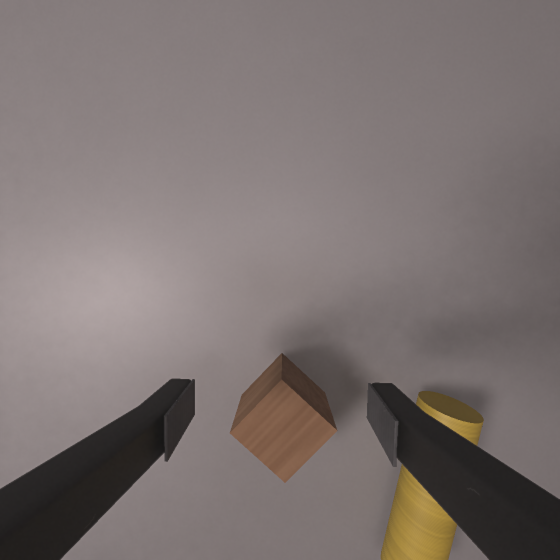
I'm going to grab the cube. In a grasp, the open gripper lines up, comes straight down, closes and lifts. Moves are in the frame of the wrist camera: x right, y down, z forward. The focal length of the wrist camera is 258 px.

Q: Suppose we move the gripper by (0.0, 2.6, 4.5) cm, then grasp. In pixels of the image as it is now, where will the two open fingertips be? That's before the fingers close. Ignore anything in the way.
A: (221, 407) and (339, 409)

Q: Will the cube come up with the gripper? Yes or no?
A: Yes

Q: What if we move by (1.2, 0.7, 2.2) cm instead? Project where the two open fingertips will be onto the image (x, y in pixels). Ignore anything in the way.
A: (237, 391) and (377, 394)

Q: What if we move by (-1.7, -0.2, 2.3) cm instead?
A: (174, 369) and (313, 372)

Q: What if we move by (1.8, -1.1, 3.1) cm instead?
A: (252, 346) and (382, 348)

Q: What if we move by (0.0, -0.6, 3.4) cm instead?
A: (217, 355) and (344, 358)
